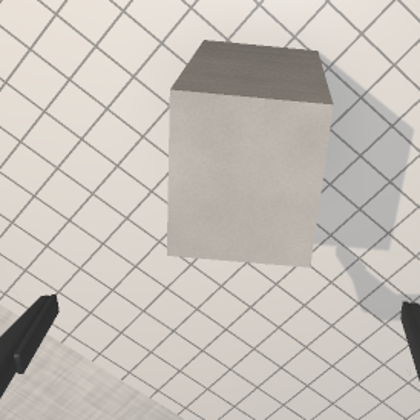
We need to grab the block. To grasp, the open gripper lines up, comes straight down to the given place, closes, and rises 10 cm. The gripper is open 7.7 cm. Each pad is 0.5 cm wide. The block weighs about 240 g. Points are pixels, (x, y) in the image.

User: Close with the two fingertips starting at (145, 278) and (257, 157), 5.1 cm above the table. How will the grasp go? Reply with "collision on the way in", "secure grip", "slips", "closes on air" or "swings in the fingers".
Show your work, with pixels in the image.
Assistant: Way in: a finger hits the block at (250, 182).
Answer: collision on the way in
